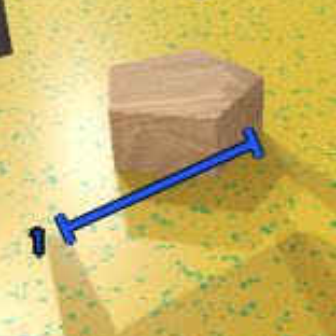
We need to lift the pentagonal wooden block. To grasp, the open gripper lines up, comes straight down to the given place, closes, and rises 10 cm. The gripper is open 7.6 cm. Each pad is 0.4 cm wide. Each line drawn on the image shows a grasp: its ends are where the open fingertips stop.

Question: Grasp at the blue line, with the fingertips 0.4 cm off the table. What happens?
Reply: A finger catches its edge, and pushes it aside.
